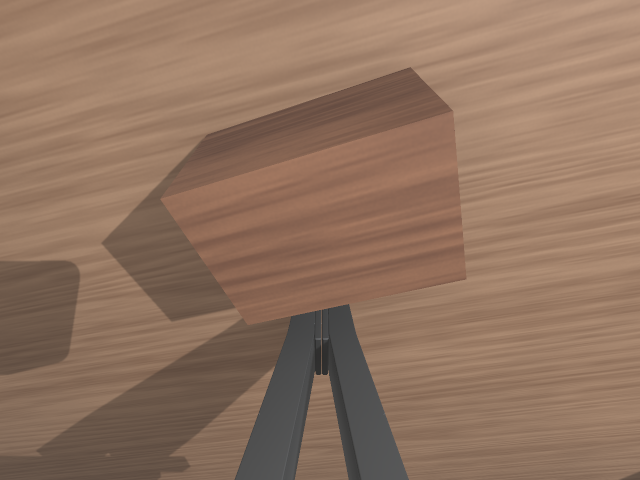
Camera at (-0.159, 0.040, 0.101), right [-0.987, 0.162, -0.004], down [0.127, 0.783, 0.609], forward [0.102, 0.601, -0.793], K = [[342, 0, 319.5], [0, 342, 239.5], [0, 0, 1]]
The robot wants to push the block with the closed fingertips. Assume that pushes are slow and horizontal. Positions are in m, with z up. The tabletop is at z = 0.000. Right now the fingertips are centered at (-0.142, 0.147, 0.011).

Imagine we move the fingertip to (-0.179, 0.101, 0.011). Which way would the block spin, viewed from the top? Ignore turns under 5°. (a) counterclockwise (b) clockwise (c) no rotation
a
